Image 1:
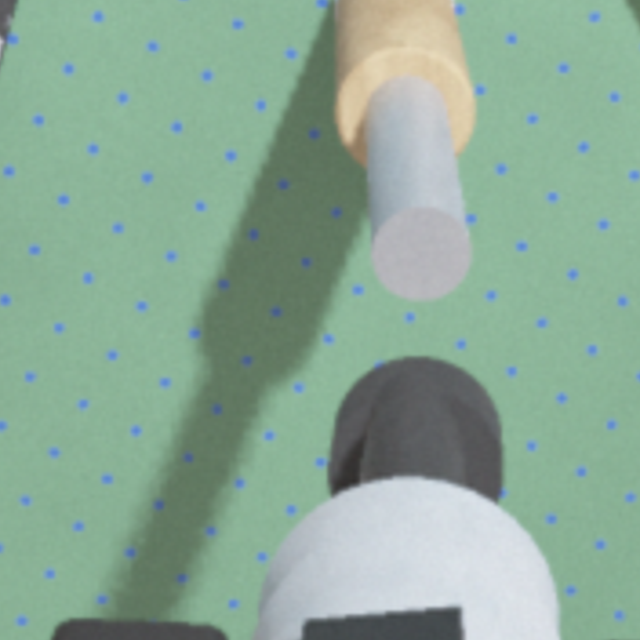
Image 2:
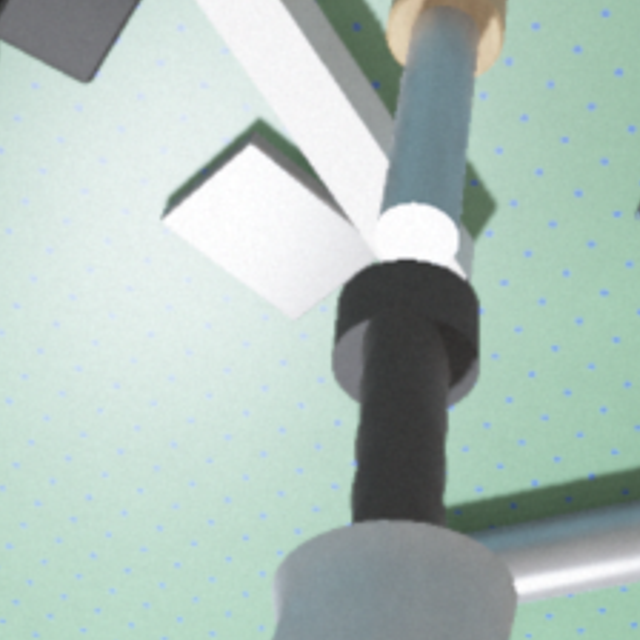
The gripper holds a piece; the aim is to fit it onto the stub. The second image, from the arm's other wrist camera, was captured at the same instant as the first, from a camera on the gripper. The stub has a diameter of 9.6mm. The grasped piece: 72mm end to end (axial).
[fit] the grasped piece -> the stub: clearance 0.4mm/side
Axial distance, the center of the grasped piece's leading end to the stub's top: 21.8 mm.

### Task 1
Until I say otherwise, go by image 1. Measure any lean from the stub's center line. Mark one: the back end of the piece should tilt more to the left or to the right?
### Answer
right

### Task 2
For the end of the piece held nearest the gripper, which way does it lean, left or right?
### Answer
left
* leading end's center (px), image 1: (417, 436)

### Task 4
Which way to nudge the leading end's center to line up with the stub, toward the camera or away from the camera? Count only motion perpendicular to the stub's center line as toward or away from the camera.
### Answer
toward
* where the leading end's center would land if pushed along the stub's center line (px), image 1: (408, 335)
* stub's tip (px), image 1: (421, 253)
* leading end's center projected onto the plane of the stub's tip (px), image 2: (426, 180)
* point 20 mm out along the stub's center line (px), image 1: (430, 337)
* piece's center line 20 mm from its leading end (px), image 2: (401, 461)
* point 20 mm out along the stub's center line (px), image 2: (399, 355)
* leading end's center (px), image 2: (408, 307)

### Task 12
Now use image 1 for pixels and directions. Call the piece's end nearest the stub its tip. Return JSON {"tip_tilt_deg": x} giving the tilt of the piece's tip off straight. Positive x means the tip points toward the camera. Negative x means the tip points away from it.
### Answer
{"tip_tilt_deg": -5}
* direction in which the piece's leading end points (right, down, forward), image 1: [-0.01, -0.13, 0.99]
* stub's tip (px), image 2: (416, 237)
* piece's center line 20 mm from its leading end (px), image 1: (412, 533)
